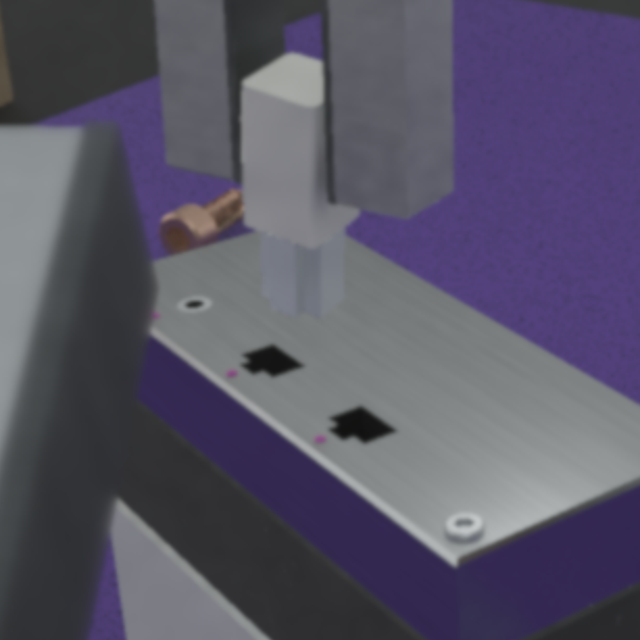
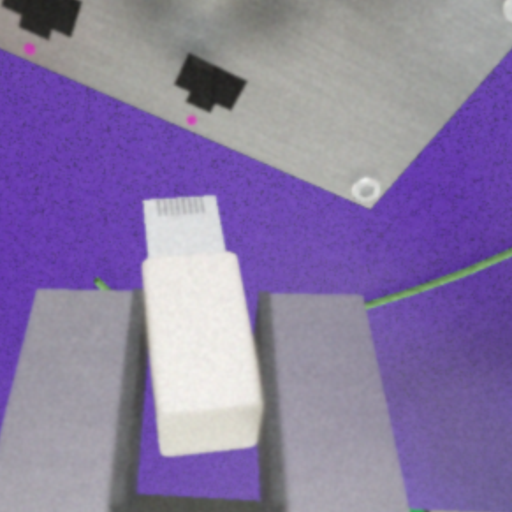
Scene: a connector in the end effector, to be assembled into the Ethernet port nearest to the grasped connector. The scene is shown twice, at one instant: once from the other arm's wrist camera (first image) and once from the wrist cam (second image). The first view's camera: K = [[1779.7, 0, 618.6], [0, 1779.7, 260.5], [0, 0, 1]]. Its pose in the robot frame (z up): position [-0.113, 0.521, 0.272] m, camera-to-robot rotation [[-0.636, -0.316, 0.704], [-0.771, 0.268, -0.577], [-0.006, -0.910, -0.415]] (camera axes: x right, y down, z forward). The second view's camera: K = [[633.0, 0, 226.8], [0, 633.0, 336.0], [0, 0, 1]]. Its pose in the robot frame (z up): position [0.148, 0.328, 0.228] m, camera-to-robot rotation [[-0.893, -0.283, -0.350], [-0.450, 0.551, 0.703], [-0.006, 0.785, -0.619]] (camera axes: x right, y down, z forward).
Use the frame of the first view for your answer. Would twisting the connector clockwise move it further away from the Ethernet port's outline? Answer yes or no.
No
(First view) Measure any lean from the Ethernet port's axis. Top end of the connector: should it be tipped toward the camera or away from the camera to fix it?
away
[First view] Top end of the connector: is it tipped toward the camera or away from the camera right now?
toward
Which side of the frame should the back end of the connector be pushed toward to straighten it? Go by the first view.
Left
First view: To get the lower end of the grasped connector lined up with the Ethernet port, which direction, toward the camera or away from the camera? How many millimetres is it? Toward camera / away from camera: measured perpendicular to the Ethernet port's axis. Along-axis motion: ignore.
away, 3.7 mm
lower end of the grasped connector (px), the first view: (302, 298)
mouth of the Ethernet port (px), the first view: (362, 424)
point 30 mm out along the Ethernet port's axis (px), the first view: (350, 266)
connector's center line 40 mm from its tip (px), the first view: (301, 80)
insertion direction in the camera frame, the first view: [0.01, 0.91, 0.41]
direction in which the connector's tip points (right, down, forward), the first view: [-0.09, 0.84, 0.54]
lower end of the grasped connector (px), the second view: (179, 211)
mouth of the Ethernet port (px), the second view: (210, 83)
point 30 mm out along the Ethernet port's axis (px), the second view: (206, 187)
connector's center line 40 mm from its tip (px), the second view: (209, 430)
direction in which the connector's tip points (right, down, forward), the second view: [-0.14, -0.83, 0.54]
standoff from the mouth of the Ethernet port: 26.6 mm
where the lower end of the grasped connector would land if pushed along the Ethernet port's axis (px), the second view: (186, 120)
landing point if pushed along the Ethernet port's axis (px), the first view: (315, 439)
